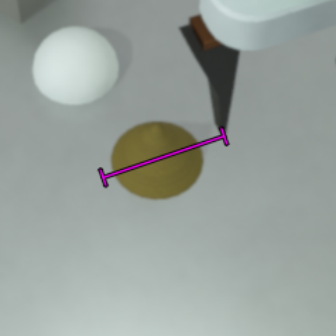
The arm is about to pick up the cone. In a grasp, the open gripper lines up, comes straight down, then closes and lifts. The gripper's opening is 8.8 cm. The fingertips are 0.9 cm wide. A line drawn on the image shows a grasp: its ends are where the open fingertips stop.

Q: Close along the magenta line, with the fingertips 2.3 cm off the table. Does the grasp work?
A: No
